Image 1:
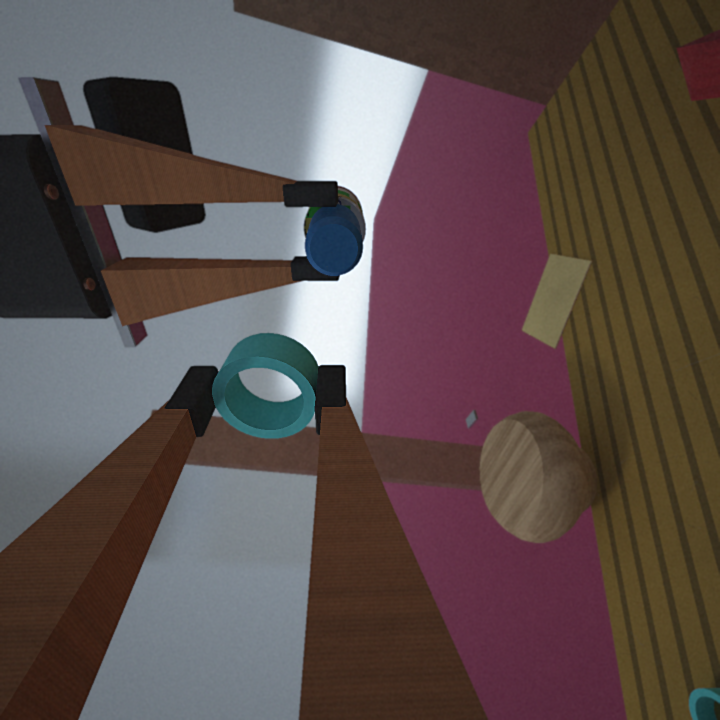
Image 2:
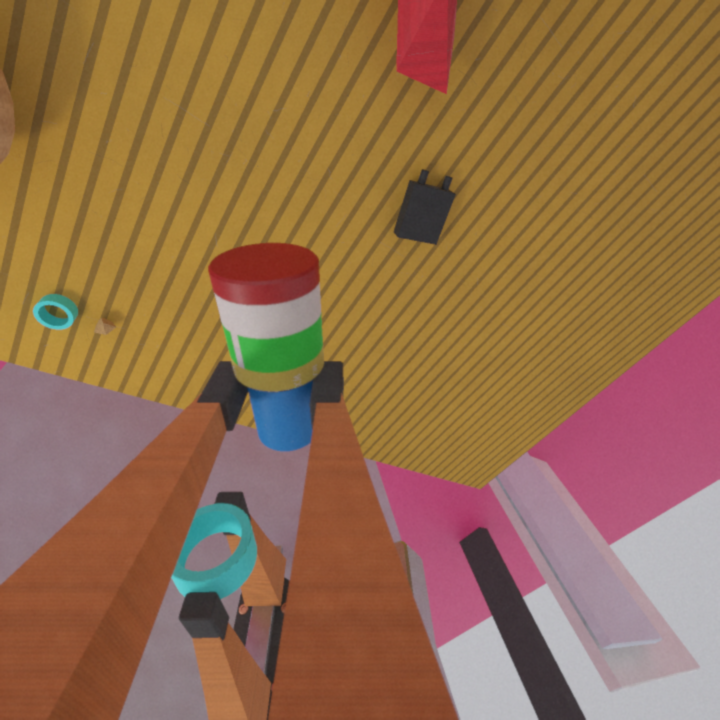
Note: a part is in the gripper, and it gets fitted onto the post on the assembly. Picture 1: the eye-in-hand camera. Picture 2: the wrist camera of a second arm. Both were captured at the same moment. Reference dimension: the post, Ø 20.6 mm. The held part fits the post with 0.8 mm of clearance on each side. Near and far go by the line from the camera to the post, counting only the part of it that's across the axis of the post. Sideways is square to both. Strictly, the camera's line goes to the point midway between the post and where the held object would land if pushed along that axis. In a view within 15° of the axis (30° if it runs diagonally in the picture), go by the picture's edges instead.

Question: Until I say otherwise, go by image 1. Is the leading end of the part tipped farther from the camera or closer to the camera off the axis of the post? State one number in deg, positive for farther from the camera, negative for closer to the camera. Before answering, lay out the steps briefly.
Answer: If it were straight, the part would be seen about 35° from end-on
It's seen about 36° from end-on
Its back end leans 36 - 35 = 1° farther from the camera, so its leading end points closer to the camera
Answer: -1
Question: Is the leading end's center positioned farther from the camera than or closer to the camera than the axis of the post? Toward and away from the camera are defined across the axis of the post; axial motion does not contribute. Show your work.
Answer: Image 1: leading end at x=274, y=373, post at x=334, y=249
Image 2: leading end at x=208, y=538, post at x=290, y=431
Let g be the gap along the axis, d the offset away from image 1's camera, and s the offset to the right in image 1
s ≈ -11.4 mm
In image 1 it looks 38.2 mm out along the axis: 0.26 g + 0.95 d + 0.16 s = 38.2
In image 2 it looks 31.4 mm out along the axis: 0.7 g + 0.01 d - 0.72 s = 31.4
Solving: g = 32.7 mm, d = 33.2 mm
Answer: Farther
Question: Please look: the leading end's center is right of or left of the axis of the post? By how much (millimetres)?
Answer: Left, 11.4 mm
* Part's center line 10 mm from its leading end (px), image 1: x=267, y=393
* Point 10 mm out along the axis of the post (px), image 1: x=333, y=257
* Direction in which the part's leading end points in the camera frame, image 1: [0.02, -0.54, 0.84]
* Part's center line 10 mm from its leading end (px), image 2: x=214, y=554
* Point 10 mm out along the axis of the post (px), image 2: x=293, y=451
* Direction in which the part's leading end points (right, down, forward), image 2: [0.00, -0.83, -0.56]
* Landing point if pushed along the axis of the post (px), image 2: x=182, y=480
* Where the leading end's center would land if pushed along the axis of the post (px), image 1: x=286, y=325
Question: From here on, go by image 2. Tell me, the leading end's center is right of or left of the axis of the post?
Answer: Left
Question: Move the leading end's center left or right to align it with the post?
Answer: Right
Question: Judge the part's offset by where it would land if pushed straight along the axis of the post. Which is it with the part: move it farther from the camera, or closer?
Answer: Move it farther from the camera, 5.2 mm.
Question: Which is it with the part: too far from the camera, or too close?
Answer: Too close to the camera, 5.2 mm.
